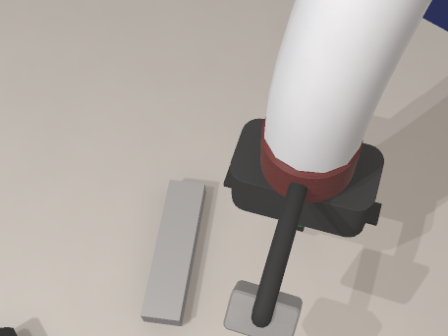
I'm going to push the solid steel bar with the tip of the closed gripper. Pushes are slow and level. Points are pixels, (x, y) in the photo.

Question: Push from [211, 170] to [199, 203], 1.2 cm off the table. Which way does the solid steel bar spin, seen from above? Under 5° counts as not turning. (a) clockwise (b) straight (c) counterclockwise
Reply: b
